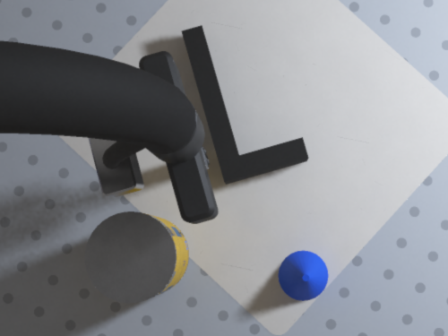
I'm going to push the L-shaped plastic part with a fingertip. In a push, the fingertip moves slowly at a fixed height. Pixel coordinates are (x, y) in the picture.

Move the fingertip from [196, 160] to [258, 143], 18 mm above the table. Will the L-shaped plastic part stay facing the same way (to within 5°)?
No
